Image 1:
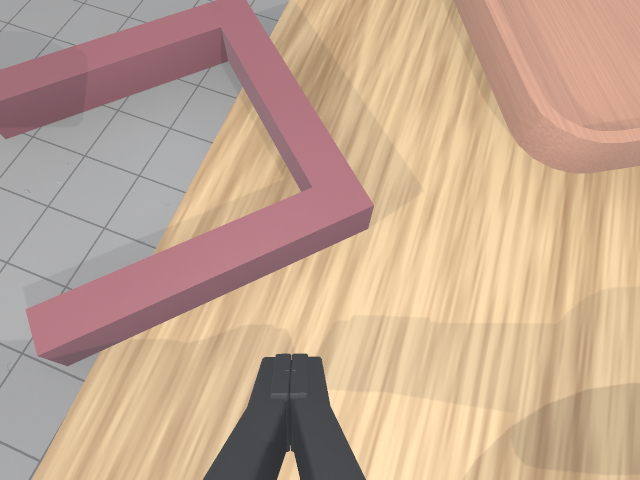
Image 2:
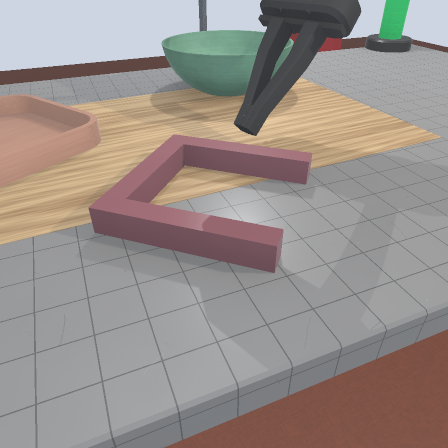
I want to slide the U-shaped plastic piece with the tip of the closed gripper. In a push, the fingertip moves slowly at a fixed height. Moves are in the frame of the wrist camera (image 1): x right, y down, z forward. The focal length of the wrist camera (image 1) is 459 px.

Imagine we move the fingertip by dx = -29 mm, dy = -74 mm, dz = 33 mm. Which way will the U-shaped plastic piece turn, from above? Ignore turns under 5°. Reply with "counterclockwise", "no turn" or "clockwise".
no turn

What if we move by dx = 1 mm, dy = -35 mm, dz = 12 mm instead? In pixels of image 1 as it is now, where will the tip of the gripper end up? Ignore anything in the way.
(297, 279)
